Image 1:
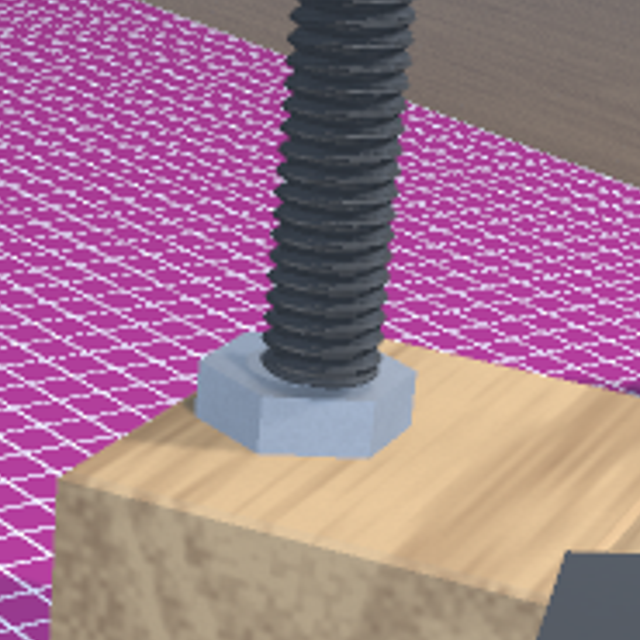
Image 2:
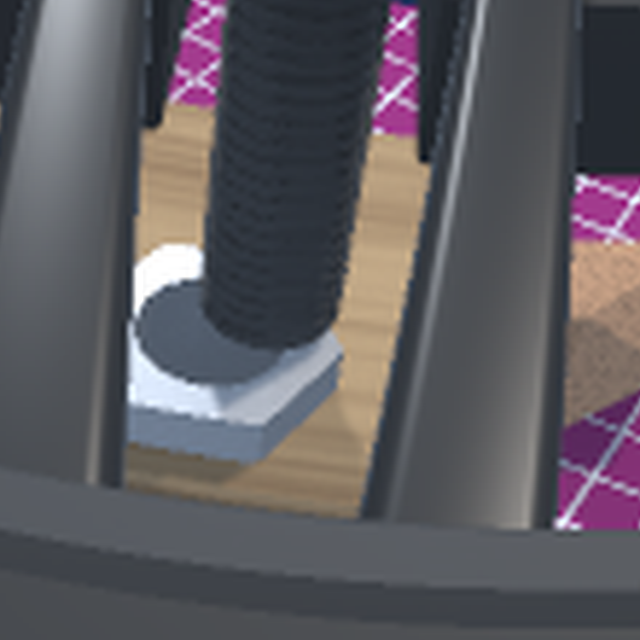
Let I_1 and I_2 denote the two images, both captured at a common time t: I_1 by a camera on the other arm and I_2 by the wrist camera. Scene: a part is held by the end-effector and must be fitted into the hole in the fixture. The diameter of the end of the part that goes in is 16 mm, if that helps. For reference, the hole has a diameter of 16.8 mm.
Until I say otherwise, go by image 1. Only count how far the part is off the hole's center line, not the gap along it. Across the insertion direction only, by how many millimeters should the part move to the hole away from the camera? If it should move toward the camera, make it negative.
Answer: +6.8 mm
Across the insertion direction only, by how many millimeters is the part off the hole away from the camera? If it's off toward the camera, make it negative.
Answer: -6.8 mm
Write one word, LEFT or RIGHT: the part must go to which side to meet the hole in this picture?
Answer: LEFT
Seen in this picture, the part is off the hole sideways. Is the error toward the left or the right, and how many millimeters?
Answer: Toward the right, 1.6 mm
